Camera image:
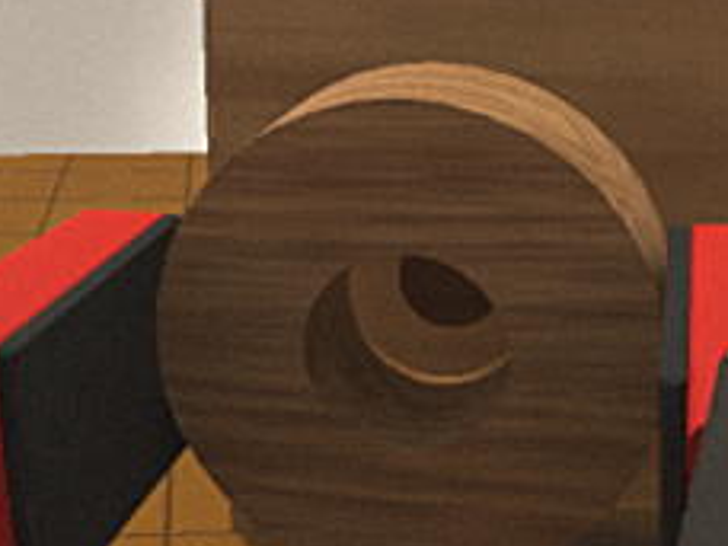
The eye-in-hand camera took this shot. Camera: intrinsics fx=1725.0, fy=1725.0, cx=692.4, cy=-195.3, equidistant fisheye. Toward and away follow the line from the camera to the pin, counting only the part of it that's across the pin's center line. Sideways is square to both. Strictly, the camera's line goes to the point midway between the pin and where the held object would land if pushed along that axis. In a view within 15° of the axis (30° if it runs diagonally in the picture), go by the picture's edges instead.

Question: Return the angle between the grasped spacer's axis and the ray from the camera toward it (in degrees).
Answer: 19

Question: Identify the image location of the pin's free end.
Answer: x=449, y=279

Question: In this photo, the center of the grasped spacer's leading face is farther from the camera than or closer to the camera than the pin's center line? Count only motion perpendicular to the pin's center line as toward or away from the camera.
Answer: Farther

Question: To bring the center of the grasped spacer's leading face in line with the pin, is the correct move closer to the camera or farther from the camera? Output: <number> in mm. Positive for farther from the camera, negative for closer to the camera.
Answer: -1

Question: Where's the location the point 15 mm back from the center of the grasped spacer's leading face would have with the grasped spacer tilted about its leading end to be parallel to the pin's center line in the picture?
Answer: x=416, y=335

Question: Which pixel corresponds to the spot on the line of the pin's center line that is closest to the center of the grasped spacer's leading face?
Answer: x=447, y=283

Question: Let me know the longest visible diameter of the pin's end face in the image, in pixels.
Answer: 104

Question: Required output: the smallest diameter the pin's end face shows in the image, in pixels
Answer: 96

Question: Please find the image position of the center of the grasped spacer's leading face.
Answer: x=440, y=290

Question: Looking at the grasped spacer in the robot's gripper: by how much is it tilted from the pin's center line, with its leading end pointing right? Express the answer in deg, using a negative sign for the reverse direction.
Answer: 0

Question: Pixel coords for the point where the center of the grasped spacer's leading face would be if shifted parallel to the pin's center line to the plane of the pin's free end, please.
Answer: x=443, y=285

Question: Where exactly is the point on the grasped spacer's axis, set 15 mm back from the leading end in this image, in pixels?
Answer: x=415, y=335

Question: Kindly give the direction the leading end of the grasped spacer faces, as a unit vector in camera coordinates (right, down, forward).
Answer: [0.01, -0.01, 1.00]
